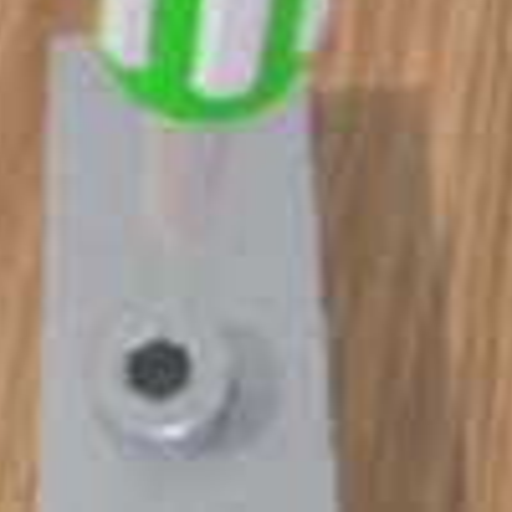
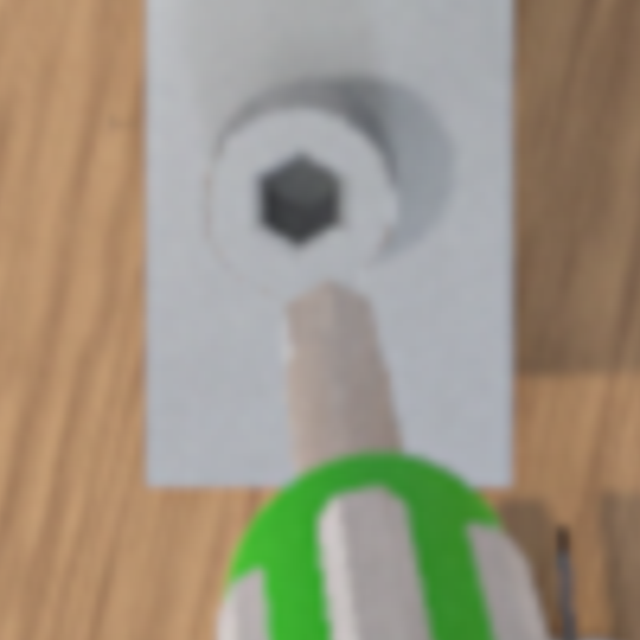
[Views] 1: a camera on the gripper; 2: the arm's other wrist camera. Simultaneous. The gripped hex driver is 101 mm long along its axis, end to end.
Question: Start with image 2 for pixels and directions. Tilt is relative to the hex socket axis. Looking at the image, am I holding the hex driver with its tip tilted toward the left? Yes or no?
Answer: Yes

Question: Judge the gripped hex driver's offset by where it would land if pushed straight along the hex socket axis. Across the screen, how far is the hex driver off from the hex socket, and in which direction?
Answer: 4.6 mm to the right

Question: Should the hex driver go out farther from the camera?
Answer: Yes
